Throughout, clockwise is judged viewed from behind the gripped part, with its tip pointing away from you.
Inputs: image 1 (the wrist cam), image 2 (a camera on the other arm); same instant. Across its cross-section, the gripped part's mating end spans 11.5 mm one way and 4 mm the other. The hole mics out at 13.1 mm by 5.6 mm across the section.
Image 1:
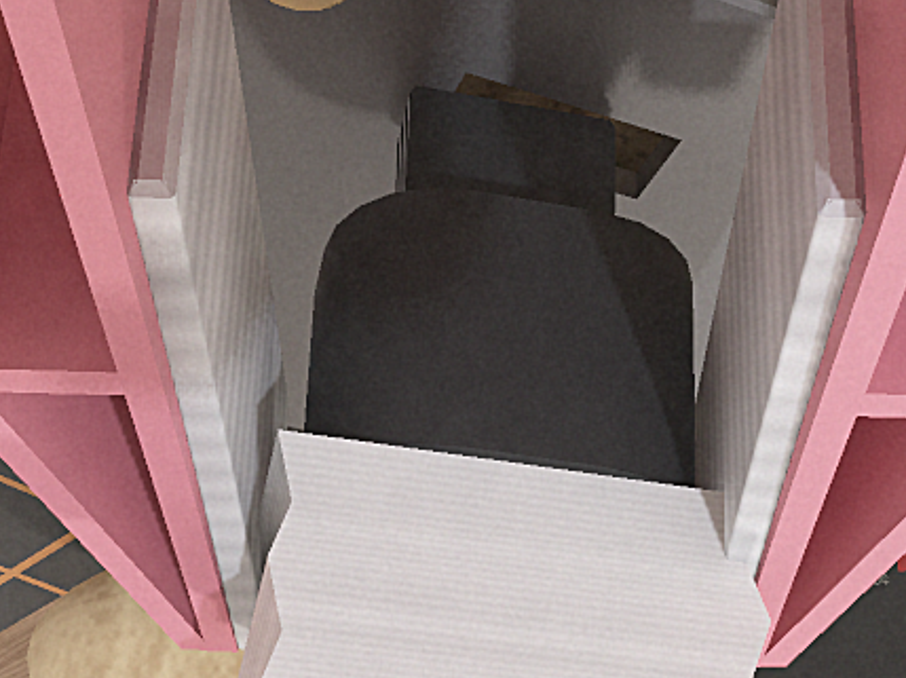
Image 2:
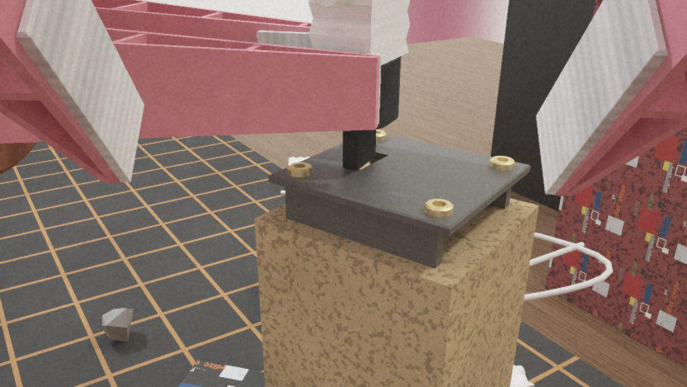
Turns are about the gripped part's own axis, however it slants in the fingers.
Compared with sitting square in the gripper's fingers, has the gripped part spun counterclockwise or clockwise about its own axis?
Clockwise
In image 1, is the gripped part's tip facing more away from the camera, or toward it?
Away
